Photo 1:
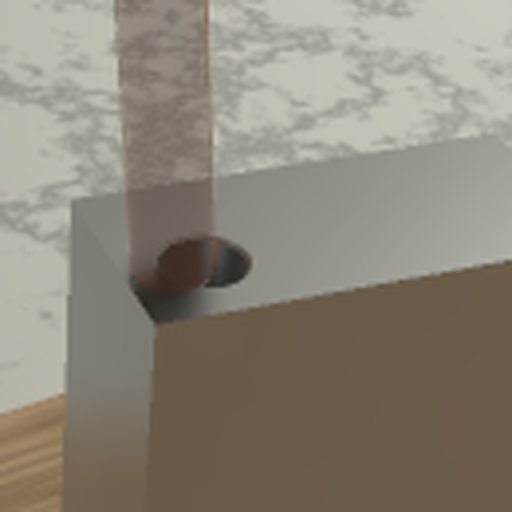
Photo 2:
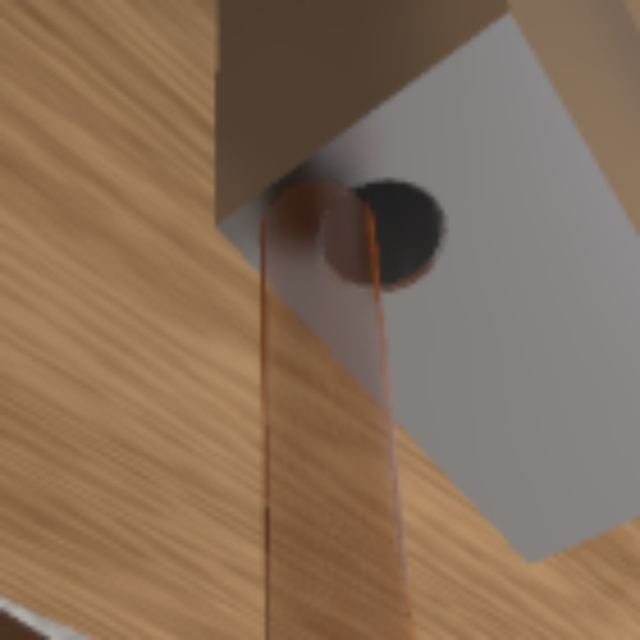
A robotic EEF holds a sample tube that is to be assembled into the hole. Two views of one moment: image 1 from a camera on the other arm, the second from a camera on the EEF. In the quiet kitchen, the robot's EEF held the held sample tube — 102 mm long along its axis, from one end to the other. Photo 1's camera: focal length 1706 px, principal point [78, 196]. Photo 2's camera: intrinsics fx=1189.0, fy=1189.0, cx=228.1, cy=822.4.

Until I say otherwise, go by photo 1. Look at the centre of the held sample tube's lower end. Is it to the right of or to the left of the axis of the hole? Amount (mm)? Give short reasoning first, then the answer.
Leading end at [173, 273], hole at [203, 260]
Gap along the axis ≈ 1.7 mm
Pushed straight in, it lands at [172, 283]
Its miss has a component of 28.7 px to the left
Scale that way ≈ 6.97 px/mm
Offset = 28.7 / 6.97 = 4.1 mm
=> left, 4.1 mm
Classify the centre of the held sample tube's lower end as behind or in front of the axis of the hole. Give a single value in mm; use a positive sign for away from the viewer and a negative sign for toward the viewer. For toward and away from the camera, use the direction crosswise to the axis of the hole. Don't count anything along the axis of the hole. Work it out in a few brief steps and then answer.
Photo 1: leading end at [173, 273], hole at [203, 260]
Photo 2: leading end at [316, 230], hole at [380, 239]
Let g be the gap along the axis, d the offset away from photo 1's camera, and s the offset to the right in photo 1
s ≈ -4.1 mm
In photo 1 it looks -2.1 mm out along the axis: 0.84 g + 0.54 d + 0.01 s = -2.1
In photo 2 it looks -6.7 mm across the axis (right is positive): 1.0 d + 0.06 s = -6.7
Solving: g = 1.7 mm, d = -6.5 mm
=> -6.5
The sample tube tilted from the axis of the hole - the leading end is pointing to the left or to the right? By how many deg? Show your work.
Leading end at [173, 273]
30 mm back along its center line: [164, 81]
If it were straight, that would be at [186, 84]
The difference has a component of 21.9 px to the left
At about 7.53 px/mm, that's 21.9 / 7.53 = 2.9 mm
Its tail end leans asin(2.9 / 30) = 6° that way, so its leading end points to the right
=> right, 6°
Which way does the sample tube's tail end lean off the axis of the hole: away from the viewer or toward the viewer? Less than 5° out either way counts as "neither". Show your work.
Leading end at [173, 273]
30 mm back along its center line: [164, 81]
If it were straight, that would be at [186, 84]
The difference has a component of 2.0 px away from the viewer
At about 3.4 px/mm, that's 2.0 / 3.4 = 0.6 mm
Its tail end leans asin(0.6 / 30) = 1° that way, so its leading end points toward the viewer
=> neither
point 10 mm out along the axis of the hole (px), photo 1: [207, 202]
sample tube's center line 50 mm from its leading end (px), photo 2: [335, 579]
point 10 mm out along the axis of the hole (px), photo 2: [386, 304]
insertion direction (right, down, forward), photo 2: [0.00, -0.90, 0.44]
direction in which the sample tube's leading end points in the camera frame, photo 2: [0.01, -0.85, 0.52]
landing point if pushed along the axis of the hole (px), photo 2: [315, 219]
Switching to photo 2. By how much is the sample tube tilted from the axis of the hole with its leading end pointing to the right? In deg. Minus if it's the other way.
-1
